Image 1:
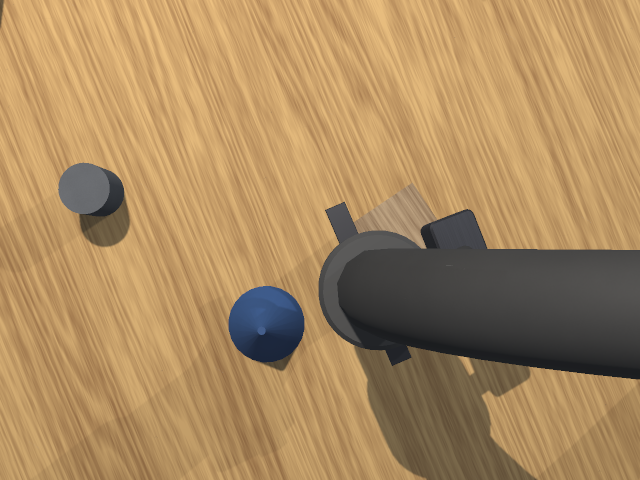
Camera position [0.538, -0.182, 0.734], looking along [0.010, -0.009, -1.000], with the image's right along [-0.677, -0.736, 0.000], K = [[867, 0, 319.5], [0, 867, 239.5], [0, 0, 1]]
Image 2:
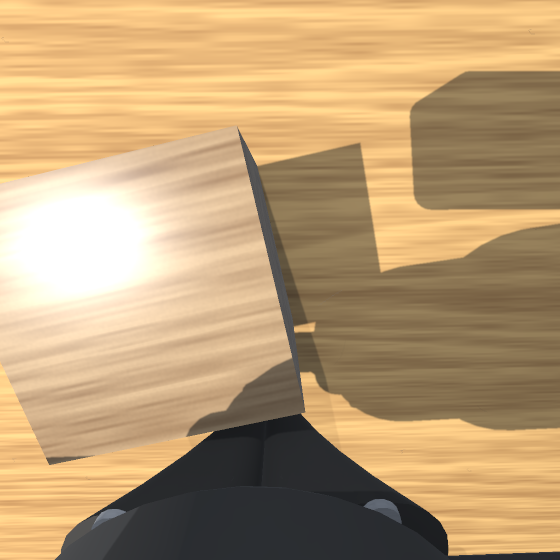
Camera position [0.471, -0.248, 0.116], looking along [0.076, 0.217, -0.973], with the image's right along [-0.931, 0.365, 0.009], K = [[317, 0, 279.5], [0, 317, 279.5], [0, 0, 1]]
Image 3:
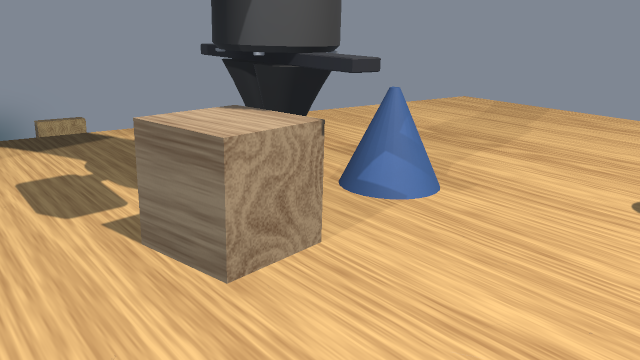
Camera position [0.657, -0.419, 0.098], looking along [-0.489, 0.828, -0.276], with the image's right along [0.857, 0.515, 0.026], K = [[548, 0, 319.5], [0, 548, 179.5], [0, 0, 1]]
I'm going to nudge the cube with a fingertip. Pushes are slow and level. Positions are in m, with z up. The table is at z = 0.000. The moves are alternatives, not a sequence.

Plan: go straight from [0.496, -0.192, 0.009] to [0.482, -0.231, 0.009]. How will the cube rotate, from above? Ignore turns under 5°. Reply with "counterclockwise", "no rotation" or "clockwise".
counterclockwise

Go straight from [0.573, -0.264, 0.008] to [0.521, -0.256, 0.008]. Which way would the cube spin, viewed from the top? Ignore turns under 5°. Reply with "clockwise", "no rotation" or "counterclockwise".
clockwise

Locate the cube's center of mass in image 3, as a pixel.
[231, 182]

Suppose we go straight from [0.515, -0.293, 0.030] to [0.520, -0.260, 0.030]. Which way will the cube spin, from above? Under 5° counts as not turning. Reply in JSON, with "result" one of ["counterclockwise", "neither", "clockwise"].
{"result": "counterclockwise"}

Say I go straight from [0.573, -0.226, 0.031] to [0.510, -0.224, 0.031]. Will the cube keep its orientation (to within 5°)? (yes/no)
no
